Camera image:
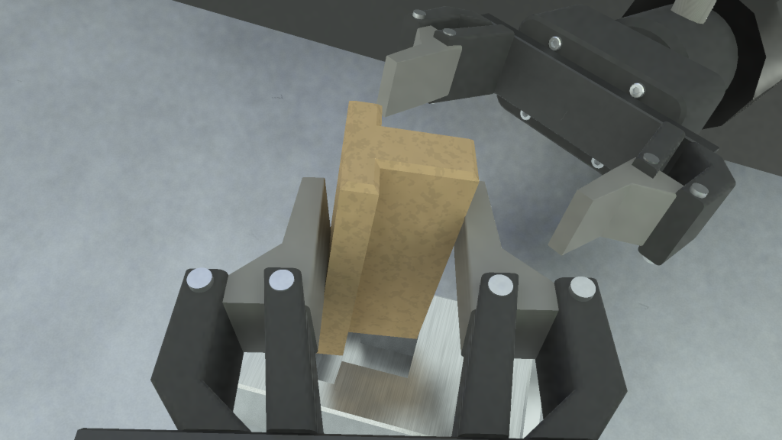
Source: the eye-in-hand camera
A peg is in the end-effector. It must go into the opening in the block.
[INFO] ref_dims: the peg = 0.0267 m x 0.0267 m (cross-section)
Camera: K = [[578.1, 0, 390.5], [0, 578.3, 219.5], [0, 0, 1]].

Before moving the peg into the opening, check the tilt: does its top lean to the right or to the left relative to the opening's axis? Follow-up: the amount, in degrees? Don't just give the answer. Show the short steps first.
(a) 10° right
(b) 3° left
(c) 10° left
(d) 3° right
Lower end at x=368, y=316
50 mm back along its center line: x=401, y=189
If it were straight, that would be at x=362, y=202
The difference has a component of 40.7 px to the right
At about 4.75 px/mm, that's 40.7 / 4.75 = 8.6 mm
Its top leans asin(8.6 / 50) = 10° that way, so its lower end points to the left
=> a

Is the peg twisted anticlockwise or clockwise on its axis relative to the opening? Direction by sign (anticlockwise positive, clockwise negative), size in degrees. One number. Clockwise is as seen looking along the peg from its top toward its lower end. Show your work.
Across its lower end, its midline runs from x=324, y=312 to x=411, y=321
Matched to the opening, that would run from x=326, y=303 to x=410, y=330
So it's rolled about 14° anticlockwise
=> 14

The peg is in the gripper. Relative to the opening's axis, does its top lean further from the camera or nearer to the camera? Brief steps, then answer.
Lower end at x=368, y=316
50 mm back along its center line: x=401, y=189
If it were straight, that would be at x=362, y=202
The difference has a component of 12.7 px further from the camera
At about 3.66 px/mm, that's 12.7 / 3.66 = 3.5 mm
Its top leans asin(3.5 / 50) = 4° that way, so its lower end points nearer to the camera
=> Further
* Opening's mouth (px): x=364, y=339
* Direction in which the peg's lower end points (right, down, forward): [-0.17, 0.66, 0.73]
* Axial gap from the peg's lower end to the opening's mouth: 14.4 mm
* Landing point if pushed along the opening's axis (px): x=369, y=339
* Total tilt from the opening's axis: 11°
